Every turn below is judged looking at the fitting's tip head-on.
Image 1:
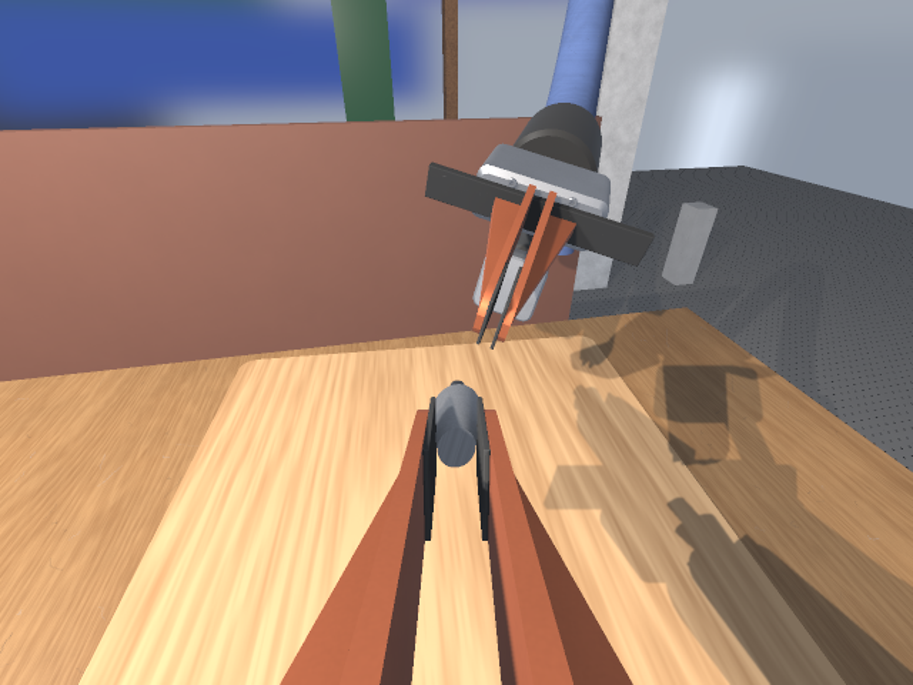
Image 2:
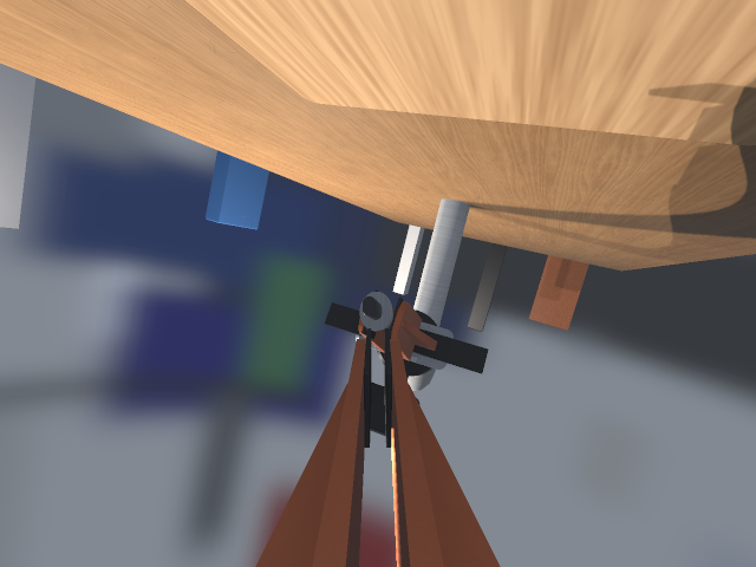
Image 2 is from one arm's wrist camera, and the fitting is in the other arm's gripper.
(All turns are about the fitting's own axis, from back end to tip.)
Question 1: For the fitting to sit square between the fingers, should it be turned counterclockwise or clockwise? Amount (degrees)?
15.6° clockwise
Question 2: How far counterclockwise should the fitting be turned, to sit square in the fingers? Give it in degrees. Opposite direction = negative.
-15.6
